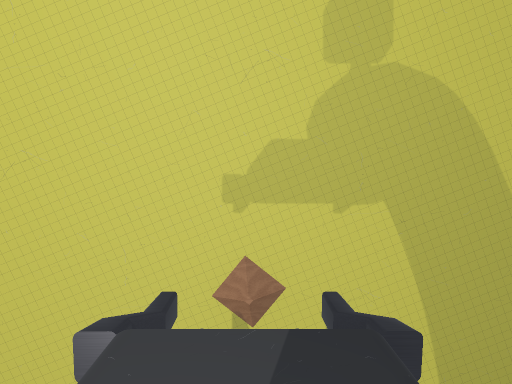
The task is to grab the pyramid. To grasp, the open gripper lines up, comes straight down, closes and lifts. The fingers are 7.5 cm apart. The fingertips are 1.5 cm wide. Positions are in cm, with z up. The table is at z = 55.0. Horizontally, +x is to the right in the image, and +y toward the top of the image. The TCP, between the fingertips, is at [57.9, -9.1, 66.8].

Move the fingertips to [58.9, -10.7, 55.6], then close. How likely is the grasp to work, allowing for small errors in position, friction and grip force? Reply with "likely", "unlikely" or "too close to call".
unlikely

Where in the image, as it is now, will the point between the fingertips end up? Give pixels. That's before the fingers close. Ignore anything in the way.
[261, 264]

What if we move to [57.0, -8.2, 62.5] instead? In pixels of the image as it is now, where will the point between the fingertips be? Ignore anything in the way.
[236, 261]

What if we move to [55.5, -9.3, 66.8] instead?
[203, 307]

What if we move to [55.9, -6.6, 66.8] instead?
[211, 257]

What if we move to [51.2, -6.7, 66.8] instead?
[118, 259]

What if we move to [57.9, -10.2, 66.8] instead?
[249, 324]

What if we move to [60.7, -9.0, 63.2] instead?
[294, 276]

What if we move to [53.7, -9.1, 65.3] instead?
[177, 293]

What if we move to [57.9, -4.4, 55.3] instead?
[250, 193]
